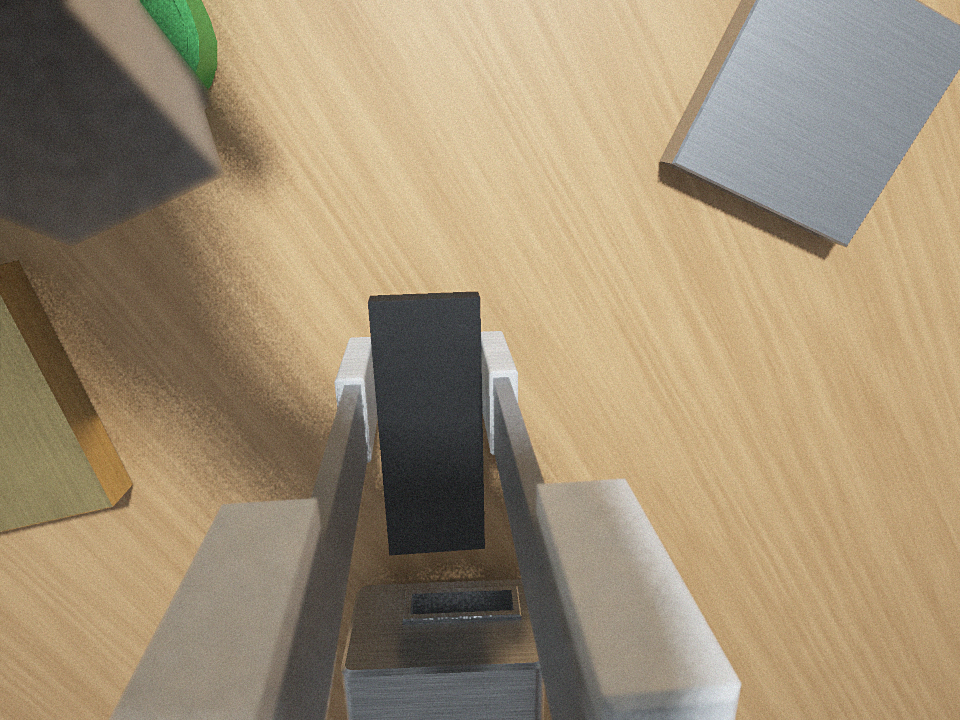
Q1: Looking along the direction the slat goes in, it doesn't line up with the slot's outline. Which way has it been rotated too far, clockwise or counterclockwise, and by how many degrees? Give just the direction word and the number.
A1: counterclockwise 3
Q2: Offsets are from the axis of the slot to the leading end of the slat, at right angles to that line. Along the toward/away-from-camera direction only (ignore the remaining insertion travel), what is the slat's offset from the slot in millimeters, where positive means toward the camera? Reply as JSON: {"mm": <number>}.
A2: {"mm": -6.5}
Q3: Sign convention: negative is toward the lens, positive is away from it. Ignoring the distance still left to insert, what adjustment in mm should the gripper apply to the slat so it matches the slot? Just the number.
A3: -6.5
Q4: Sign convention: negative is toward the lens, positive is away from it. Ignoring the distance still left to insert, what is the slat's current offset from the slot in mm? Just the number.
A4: 6.5
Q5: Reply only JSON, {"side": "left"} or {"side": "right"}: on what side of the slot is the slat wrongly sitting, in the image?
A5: {"side": "left"}
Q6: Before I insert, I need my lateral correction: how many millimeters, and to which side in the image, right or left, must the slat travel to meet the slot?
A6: 7.0 mm, right
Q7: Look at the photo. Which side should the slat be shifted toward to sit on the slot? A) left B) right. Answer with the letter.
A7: B
